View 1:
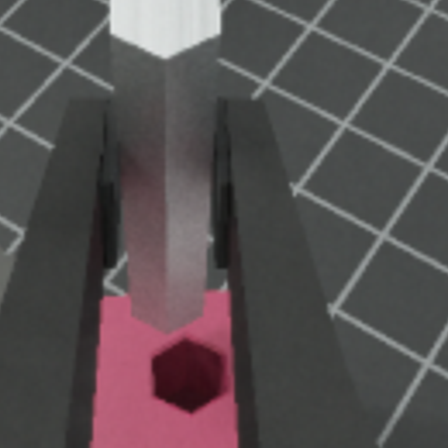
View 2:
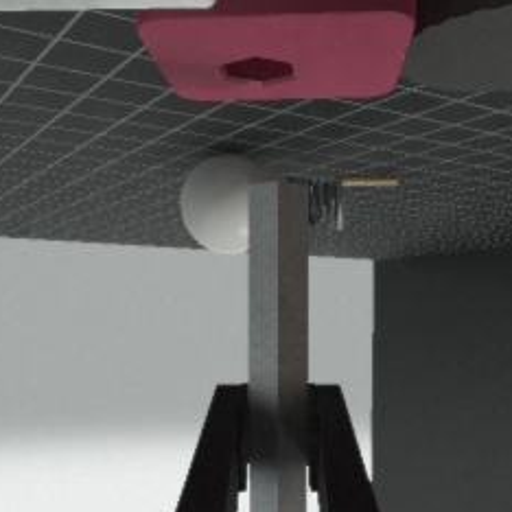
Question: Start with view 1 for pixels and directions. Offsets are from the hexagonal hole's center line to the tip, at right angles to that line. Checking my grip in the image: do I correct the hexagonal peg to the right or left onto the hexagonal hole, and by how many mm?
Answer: Right, 3.7 mm
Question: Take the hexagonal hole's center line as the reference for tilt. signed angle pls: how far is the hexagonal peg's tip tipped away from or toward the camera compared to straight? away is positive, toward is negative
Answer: +3°
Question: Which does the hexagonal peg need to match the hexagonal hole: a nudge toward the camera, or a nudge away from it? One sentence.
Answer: It needs a nudge toward the camera.
